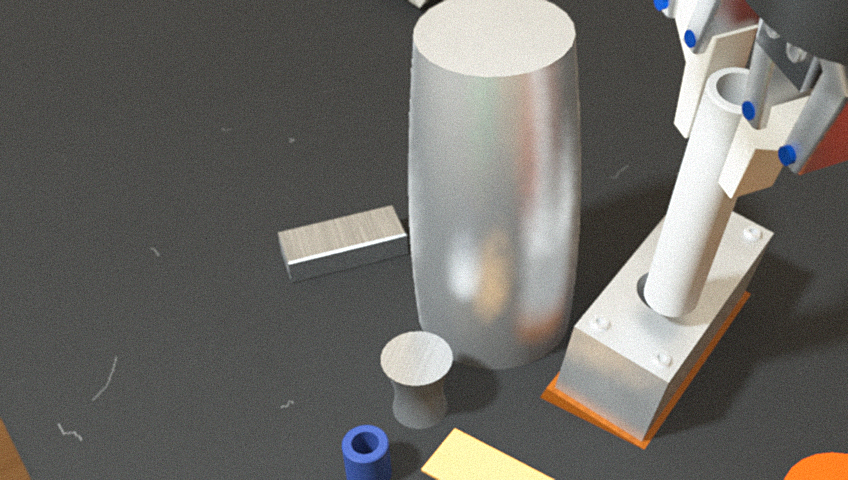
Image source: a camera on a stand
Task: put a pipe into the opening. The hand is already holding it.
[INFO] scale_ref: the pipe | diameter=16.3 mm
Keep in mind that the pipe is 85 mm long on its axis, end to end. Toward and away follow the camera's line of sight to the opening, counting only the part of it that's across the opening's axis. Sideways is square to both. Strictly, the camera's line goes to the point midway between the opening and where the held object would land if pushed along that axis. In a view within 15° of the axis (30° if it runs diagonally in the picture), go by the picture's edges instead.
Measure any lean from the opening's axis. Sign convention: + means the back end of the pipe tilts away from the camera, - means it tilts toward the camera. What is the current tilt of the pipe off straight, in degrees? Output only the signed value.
-5

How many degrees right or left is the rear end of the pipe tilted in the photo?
2° left.

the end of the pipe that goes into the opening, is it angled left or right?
right

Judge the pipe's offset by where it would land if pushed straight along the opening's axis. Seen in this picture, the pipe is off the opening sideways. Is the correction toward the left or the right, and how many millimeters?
Toward the left, 2.4 mm

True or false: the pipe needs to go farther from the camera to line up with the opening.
True

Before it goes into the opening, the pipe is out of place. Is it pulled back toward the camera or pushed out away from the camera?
Pulled back

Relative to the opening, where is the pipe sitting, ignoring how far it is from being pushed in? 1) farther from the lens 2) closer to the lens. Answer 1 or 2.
2
